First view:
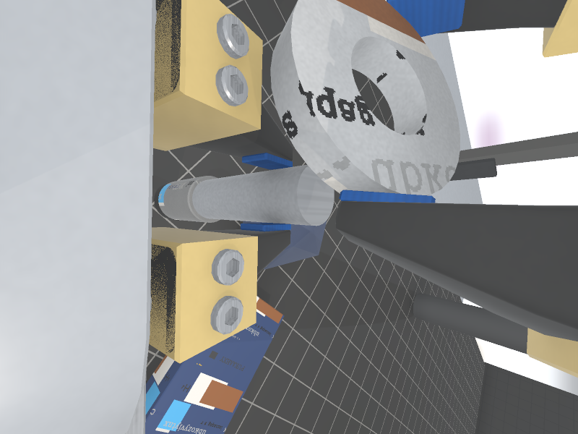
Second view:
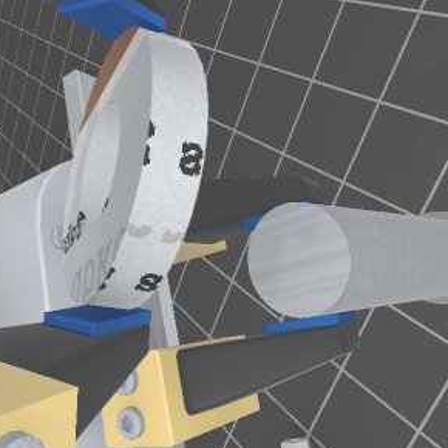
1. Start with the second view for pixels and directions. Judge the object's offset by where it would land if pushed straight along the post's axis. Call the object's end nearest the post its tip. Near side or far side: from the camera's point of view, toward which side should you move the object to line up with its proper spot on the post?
Near side
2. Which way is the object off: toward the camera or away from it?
Away from the camera, 16.1 mm.
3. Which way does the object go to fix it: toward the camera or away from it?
Toward the camera, 16.1 mm.
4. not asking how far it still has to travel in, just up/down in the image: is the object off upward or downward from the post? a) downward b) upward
b
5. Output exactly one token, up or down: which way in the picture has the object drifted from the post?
up
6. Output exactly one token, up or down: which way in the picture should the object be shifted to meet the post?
down
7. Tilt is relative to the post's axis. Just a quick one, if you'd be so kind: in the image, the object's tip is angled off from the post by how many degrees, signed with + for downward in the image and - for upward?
+6°
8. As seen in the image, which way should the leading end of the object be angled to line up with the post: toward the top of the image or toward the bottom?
top
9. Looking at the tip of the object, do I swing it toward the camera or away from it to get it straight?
Away
